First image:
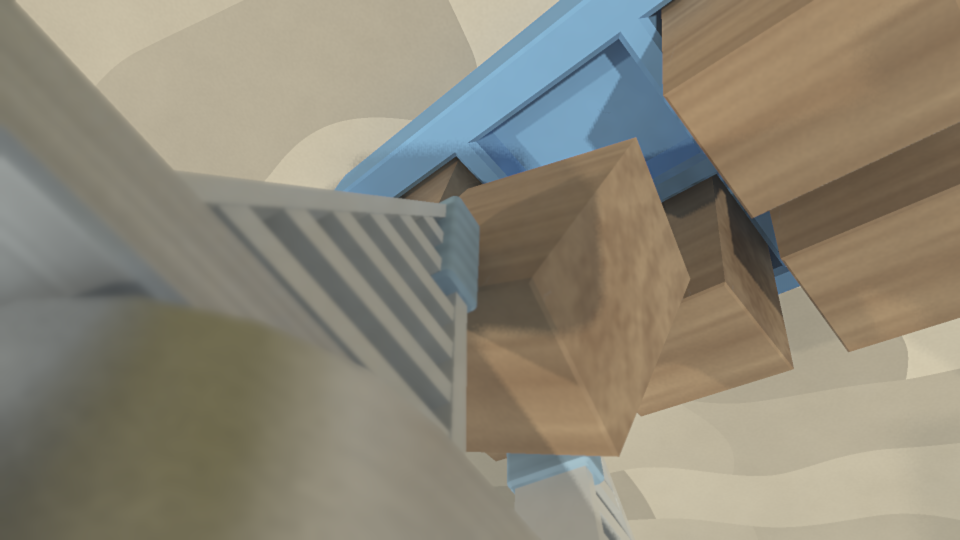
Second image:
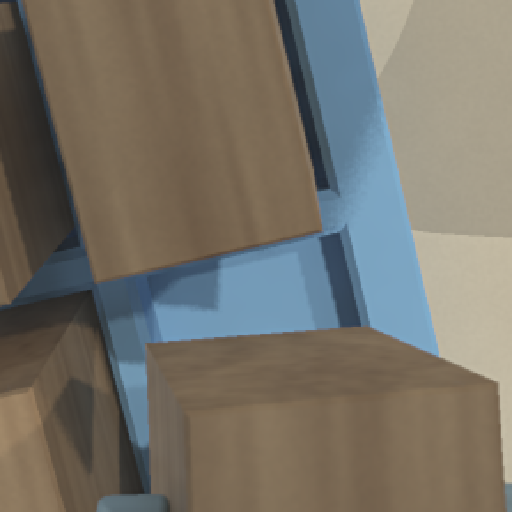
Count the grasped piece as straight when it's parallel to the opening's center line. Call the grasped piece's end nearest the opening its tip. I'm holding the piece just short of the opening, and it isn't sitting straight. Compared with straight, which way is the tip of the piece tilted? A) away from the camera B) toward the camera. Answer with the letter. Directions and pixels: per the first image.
A
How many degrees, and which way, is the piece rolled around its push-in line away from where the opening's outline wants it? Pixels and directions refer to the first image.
12° clockwise.
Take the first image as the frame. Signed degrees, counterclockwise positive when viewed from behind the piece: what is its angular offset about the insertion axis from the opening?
-12
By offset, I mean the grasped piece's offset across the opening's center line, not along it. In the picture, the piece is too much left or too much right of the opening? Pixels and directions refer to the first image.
Too much right
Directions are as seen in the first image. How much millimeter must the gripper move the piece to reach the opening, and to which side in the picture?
0.6 mm to the left
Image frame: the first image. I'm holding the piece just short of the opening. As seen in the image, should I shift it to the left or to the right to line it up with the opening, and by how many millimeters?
To the left, 0.6 mm
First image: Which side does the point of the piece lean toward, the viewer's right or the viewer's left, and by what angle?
The viewer's right, 15°
